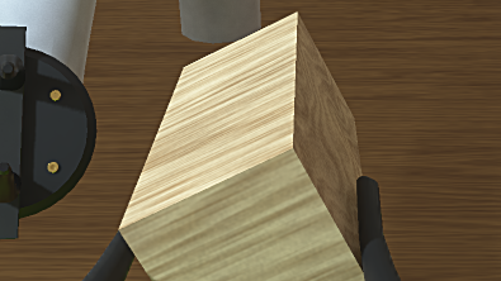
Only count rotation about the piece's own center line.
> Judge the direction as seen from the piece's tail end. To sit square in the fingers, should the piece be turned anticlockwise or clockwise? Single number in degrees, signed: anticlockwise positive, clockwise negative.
-26
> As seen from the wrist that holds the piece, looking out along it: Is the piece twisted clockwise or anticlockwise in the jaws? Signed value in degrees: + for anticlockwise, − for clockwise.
26
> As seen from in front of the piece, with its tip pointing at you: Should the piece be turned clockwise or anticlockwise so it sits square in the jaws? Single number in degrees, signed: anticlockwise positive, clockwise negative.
26
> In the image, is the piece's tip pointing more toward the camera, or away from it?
away
